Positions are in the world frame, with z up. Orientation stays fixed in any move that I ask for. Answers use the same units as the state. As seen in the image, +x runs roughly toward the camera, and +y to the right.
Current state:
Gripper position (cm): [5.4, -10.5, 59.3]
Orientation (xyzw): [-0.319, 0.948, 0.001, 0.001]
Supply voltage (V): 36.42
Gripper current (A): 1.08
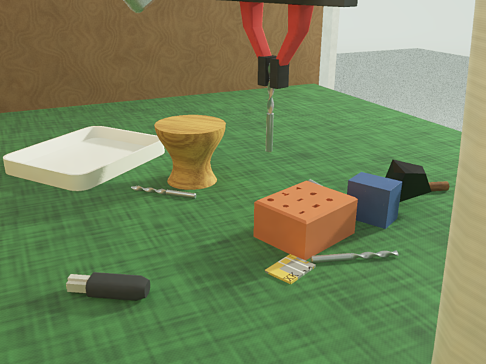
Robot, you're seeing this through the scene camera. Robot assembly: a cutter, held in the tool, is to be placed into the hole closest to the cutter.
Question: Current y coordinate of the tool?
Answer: -10.5
